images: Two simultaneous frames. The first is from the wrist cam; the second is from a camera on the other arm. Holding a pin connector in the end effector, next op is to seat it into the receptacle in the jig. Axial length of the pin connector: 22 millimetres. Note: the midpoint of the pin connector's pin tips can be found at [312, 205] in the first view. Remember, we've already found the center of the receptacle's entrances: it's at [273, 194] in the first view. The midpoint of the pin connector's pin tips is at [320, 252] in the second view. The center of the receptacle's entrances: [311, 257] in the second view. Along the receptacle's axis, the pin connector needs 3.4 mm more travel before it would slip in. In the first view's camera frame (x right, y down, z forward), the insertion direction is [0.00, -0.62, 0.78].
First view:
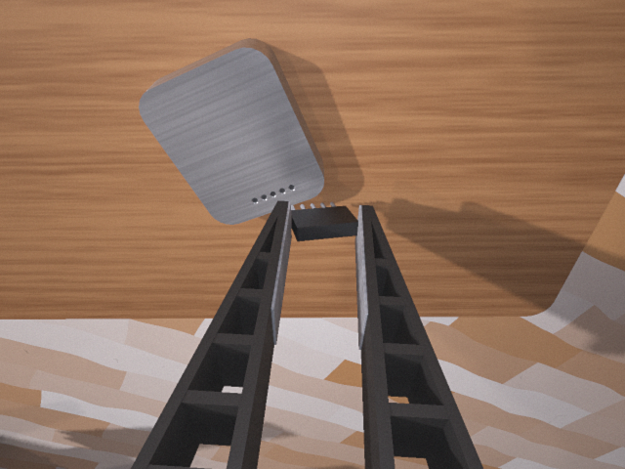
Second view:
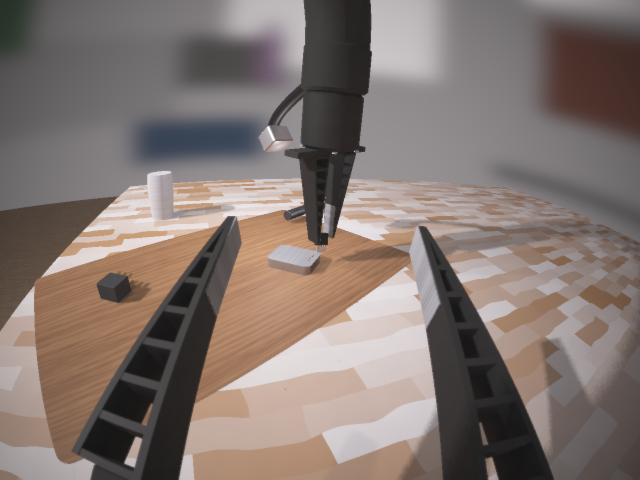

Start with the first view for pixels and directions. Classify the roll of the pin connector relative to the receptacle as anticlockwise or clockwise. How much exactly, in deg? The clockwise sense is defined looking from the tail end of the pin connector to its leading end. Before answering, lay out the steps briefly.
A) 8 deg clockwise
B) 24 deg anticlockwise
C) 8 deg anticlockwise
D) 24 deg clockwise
Across its leading end, its midline runs from [289, 207] to [333, 203]
Matched to the receptacle, that would run from [292, 215] to [332, 195]
So it's rolled about 24° clockwise
Final answer: D

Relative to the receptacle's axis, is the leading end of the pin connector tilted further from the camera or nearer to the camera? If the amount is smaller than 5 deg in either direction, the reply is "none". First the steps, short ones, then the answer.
Leading end at [312, 205]
20 mm back along its center line: [326, 229]
If it were straight, that would be at [311, 243]
The difference has a component of 13.4 px nearer to the camera
At about 2.61 px/mm, that's 13.4 / 2.61 = 5.1 mm
Its tail end leans asin(5.1 / 20) = 15° that way, so its leading end points further from the camera
Final answer: further

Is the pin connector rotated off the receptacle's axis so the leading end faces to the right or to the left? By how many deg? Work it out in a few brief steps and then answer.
Leading end at [312, 205]
20 mm back along its center line: [326, 229]
If it were straight, that would be at [311, 243]
The difference has a component of 13.3 px to the right
At about 3.36 px/mm, that's 13.3 / 3.36 = 4.0 mm
Its tail end leans asin(4.0 / 20) = 12° that way, so its leading end points to the left
Final answer: left, 12 deg

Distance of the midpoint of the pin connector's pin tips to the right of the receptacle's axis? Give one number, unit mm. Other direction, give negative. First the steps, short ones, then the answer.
Leading end at [312, 205], receptacle at [273, 194]
Gap along the axis ≈ 3.4 mm
Pushed straight in, it lands at [312, 199]
Its miss has a component of 39.4 px to the right
Scale that way ≈ 2.91 px/mm
Offset = 39.4 / 2.91 = 13.5 mm
Final answer: 13.5
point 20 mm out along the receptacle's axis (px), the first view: [267, 230]
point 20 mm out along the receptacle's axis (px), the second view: [312, 241]
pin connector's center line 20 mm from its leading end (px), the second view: [321, 234]
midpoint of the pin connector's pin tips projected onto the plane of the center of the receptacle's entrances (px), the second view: [320, 254]

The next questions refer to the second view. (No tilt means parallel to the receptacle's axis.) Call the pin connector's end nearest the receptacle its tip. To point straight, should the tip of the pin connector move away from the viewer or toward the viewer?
away

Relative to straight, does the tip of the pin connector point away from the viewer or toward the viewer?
toward
